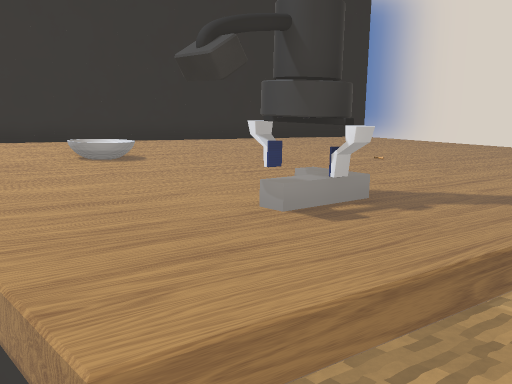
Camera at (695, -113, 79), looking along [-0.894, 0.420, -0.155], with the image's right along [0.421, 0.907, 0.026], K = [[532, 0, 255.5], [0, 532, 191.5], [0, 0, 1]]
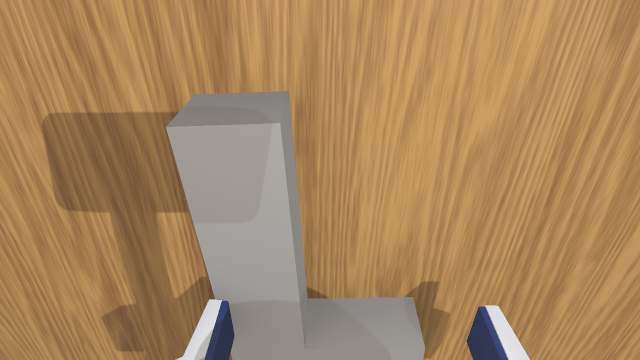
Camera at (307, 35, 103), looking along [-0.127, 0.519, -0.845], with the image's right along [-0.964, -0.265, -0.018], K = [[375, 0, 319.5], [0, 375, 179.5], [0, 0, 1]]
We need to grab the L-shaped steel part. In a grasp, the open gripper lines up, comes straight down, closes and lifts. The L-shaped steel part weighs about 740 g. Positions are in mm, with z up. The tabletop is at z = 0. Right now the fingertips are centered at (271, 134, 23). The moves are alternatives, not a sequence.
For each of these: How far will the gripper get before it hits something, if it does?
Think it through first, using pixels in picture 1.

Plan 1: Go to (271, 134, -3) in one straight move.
Path of the gripper's tip: (303, 171) to (302, 198)
Height above the table: 23 mm to -3 mm
After 1 mm, a finger hits the L-shaped steel part at (343, 176).
Answer: About 1 mm

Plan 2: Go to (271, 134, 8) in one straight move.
Path of the gripper's tip: (303, 171) to (302, 187)
Height above the table: 23 mm to 8 mm
After 1 mm, a finger hits the L-shaped steel part at (343, 176).
Answer: About 1 mm
